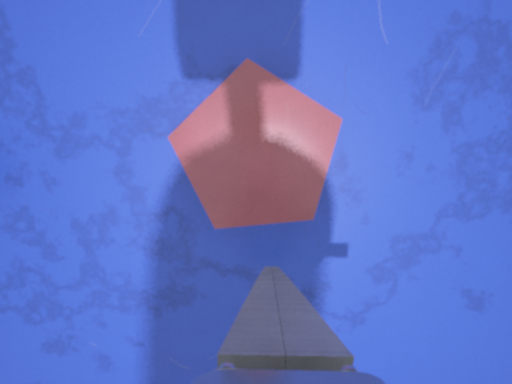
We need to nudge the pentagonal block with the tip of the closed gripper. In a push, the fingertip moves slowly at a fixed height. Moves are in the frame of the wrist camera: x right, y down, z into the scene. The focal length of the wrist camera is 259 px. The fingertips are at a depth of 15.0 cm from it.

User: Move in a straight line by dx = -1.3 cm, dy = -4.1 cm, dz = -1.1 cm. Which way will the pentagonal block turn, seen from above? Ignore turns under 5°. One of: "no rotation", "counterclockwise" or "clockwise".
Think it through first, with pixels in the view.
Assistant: The push goes from [271, 272] to [247, 202].
In the view, it goes mostly up.
The center of mass is at [257, 155].
The push's line passes left of the center of mass.
Pushing up, left of the center of mass, turns it clockwise.
Answer: clockwise
